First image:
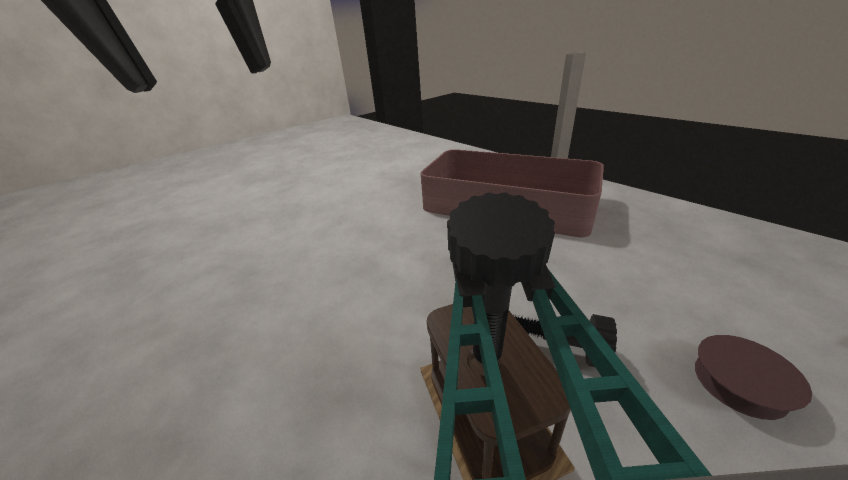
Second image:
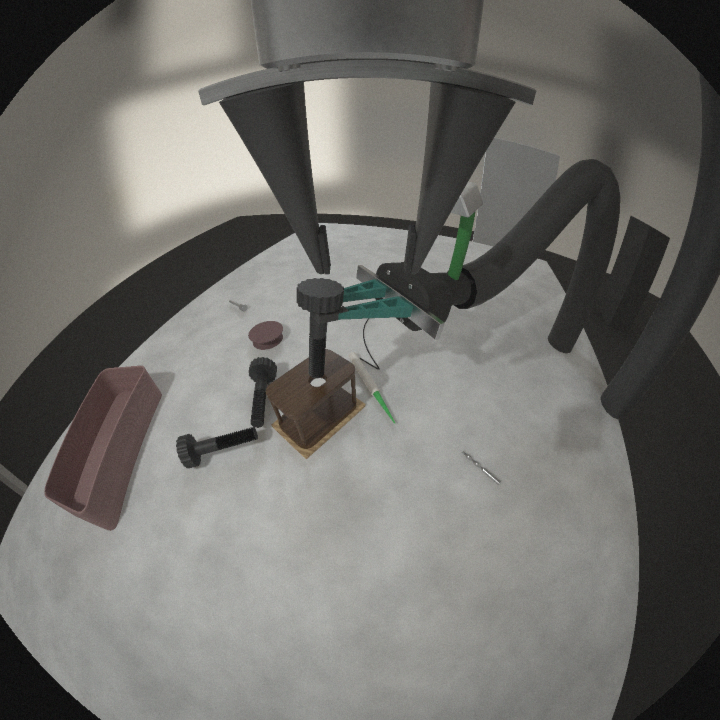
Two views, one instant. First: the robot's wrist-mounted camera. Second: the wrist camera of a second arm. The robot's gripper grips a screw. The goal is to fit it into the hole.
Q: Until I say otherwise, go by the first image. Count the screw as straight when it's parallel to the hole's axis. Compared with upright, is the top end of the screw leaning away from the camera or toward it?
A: toward

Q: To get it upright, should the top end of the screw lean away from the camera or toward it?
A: away

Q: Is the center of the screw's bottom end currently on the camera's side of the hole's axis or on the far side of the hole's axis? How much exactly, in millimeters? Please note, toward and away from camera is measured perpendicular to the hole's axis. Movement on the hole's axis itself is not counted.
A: 0.0 mm

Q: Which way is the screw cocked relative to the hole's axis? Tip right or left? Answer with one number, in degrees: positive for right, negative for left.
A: -1
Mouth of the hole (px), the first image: (484, 360)
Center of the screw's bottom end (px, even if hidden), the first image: (487, 352)
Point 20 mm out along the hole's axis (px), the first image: (485, 336)
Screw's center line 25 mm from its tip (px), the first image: (489, 327)
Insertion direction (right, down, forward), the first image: [0.07, 0.83, 0.55]
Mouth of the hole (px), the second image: (317, 379)
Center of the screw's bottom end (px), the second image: (316, 373)
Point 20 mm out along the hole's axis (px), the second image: (315, 365)
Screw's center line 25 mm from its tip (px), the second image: (317, 353)
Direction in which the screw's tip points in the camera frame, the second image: [-0.14, 0.76, 0.64]
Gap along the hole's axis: 7.6 mm
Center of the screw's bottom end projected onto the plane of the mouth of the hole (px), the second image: (317, 378)
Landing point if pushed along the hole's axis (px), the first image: (486, 361)
